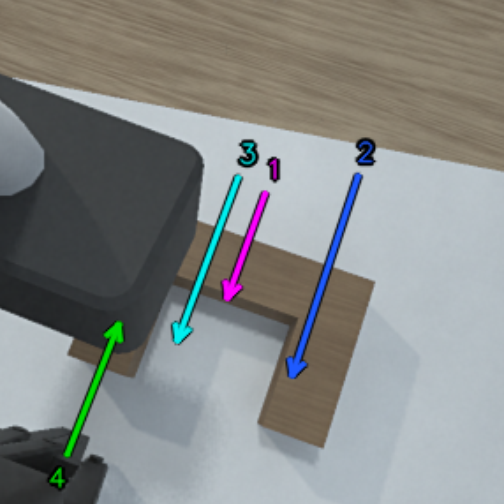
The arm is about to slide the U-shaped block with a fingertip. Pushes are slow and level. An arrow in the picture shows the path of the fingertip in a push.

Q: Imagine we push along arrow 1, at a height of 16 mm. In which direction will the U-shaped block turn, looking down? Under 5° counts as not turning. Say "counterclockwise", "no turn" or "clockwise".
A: no turn

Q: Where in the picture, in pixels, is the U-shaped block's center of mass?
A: (227, 307)

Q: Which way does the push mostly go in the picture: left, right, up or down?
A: down

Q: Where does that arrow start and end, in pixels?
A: From (265, 193) to (227, 297)
